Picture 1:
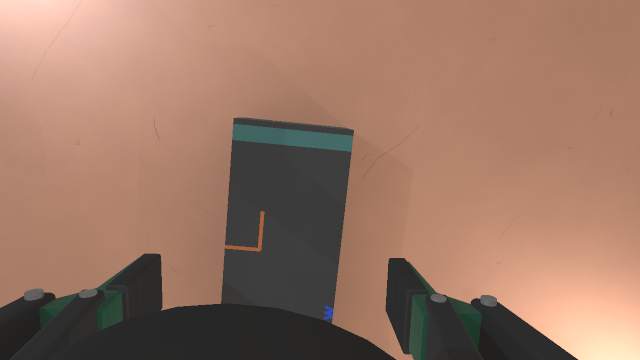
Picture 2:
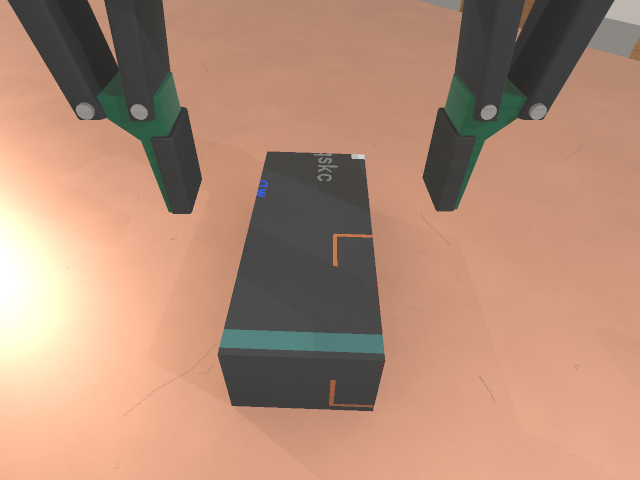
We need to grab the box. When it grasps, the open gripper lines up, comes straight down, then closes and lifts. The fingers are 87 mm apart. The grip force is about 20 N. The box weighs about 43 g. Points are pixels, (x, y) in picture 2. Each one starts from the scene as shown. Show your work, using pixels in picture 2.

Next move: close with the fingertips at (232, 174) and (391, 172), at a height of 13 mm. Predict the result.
Way in: clear.
The fingers overlap it by 10 mm from their tips.
They meet a corner or a slope.
That's too steep for friction to hold.
Answer: It slips out as the fingers close.

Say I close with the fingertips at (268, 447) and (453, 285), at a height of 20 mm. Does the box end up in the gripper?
Way in: clear.
The fingers overlap it by 12 mm from their tips.
They meet a corner or a slope.
That's too steep for friction to hold.
Answer: No
